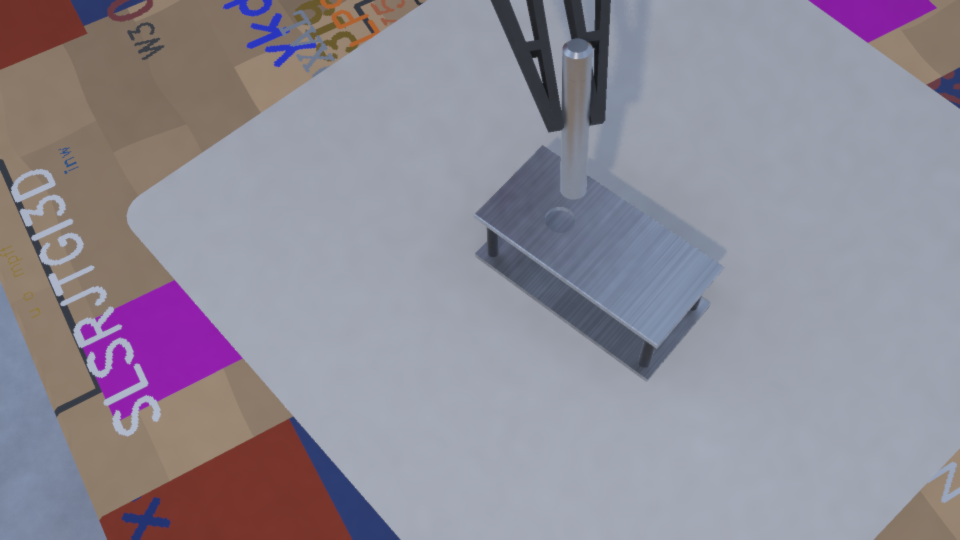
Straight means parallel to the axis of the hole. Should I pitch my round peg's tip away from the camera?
Yes.
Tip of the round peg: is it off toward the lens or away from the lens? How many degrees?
Toward the lens, 9°
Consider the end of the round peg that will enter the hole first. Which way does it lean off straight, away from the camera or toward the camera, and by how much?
Toward the camera, 9°
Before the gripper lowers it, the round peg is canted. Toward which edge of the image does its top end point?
Left
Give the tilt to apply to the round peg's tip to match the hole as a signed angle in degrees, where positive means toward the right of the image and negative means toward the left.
-3°
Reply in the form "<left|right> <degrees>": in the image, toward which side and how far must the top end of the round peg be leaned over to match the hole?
right 3
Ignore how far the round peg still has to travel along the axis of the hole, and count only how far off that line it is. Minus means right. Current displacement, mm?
-3.9 mm
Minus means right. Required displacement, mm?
3.9 mm
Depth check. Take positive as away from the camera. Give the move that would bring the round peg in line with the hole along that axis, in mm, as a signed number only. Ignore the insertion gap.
+14.3
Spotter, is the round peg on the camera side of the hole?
Yes
